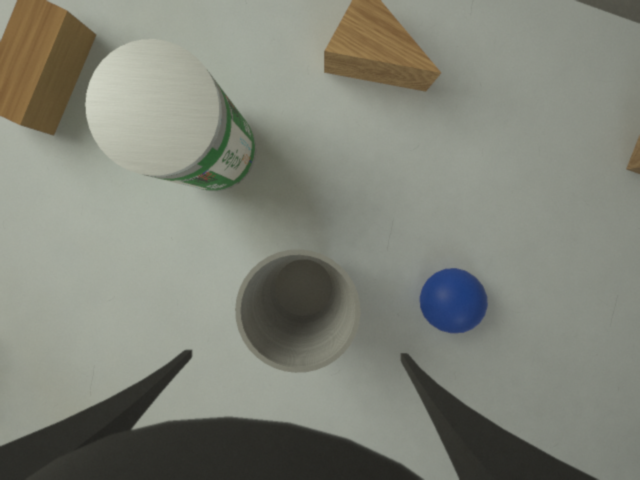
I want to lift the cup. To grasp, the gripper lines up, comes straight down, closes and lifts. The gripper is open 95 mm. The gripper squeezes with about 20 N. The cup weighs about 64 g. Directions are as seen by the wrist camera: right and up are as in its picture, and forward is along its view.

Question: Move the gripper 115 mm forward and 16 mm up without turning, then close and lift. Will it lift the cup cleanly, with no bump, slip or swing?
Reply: Yes.

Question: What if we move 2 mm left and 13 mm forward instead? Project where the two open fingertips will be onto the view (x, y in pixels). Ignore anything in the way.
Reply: [198, 344] and [390, 347]

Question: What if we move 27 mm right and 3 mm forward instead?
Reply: [253, 351] and [457, 354]

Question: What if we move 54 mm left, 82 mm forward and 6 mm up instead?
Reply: [158, 305] and [294, 307]

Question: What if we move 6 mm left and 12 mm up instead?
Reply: [179, 326] and [388, 329]

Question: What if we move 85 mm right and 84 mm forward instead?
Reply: [358, 313] and [493, 315]

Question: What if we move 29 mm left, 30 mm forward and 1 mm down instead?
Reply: [159, 336] and [334, 338]

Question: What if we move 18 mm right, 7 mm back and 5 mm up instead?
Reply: [226, 347] and [444, 350]

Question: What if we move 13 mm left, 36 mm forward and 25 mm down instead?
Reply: [192, 376] and [362, 379]
